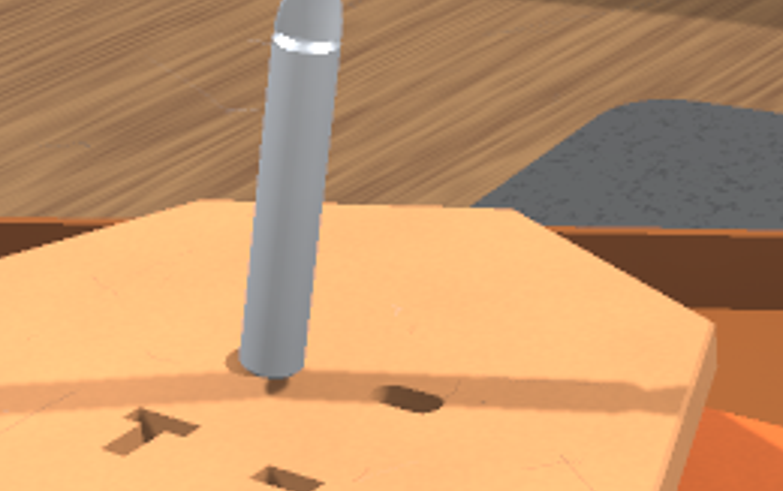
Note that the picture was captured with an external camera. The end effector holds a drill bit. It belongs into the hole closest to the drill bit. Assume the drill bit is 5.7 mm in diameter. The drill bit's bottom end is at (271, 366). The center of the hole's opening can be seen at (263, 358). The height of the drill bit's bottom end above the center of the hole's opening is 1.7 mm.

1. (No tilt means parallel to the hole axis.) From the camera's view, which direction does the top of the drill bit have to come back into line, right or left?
Left
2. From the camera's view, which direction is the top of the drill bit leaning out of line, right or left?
Right
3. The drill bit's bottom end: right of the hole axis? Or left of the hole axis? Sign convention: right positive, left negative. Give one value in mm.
+0.6
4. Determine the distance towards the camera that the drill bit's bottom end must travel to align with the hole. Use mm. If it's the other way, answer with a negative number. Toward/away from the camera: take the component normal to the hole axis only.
-5.1
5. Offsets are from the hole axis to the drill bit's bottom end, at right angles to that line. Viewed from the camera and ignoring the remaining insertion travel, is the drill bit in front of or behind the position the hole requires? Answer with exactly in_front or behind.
in_front
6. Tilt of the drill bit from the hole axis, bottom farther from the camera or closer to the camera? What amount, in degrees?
4° farther
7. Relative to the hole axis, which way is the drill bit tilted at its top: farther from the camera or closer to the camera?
closer
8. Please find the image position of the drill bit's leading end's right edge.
(297, 367)
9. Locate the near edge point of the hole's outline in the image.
(265, 376)
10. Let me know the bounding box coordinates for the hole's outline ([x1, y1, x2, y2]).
[224, 341, 302, 376]
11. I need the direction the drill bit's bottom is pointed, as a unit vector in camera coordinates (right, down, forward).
[-0.11, 0.93, 0.36]
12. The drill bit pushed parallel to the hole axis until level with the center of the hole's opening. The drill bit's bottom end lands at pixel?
(273, 383)
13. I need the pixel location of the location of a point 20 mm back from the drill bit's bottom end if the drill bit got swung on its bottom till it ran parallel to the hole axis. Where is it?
(247, 152)
